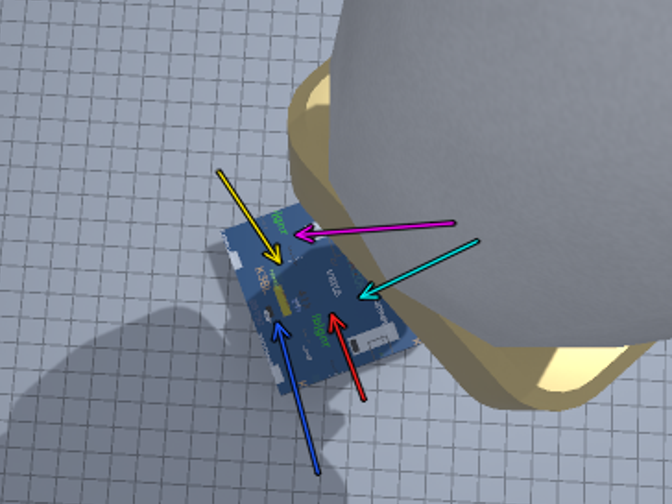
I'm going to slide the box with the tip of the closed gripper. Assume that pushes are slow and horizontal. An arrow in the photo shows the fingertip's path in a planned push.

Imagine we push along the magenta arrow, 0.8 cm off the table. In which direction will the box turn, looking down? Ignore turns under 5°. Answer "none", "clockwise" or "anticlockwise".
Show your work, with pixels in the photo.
The push goes from (453, 223) to (297, 235).
In the photo, it goes mostly left.
The center of mass is at (322, 288).
The push's line passes above the center of mass.
Pushing left, above the center of mass, turns it counterclockwise.
Answer: anticlockwise
